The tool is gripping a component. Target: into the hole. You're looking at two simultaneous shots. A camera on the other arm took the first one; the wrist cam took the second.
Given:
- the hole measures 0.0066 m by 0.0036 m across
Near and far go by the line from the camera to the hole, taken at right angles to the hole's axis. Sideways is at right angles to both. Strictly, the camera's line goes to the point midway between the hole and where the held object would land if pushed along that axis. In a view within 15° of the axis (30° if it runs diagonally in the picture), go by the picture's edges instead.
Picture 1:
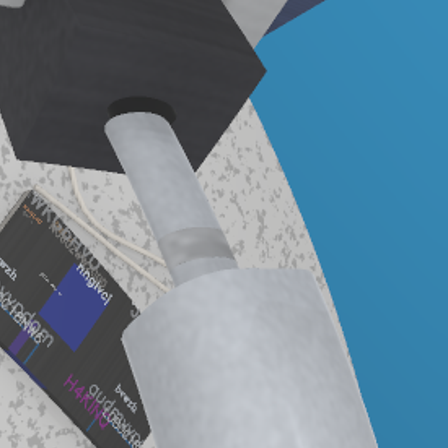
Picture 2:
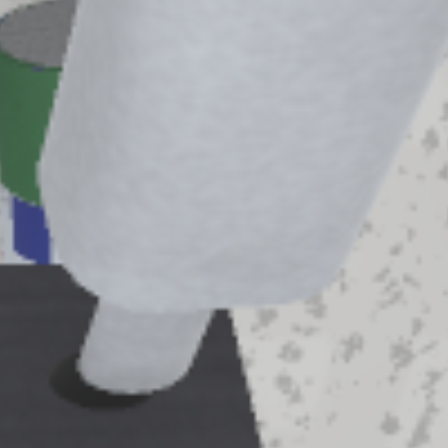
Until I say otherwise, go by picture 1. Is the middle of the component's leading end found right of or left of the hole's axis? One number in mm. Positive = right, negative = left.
-0.9

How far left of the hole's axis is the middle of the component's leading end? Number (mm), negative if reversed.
0.9

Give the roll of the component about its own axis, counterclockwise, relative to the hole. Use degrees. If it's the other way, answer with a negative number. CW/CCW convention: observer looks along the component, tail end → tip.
-1

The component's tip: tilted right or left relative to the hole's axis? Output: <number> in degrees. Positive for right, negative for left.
-3

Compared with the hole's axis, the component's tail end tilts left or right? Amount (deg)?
3° right

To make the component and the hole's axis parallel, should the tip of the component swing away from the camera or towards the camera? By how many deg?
8° away

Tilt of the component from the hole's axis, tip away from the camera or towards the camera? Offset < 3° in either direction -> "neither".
Towards
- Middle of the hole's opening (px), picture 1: (142, 113)
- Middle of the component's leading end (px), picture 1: (136, 125)
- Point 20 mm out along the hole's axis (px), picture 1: (229, 331)
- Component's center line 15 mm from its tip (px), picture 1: (214, 294)
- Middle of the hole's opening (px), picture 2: (104, 380)
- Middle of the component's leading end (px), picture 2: (133, 366)
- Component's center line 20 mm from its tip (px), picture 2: (211, 159)
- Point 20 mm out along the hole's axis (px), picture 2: (236, 199)
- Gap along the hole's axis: 1.5 mm
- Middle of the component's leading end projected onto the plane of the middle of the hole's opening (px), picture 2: (124, 378)
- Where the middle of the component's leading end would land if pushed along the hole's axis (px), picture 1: (130, 111)
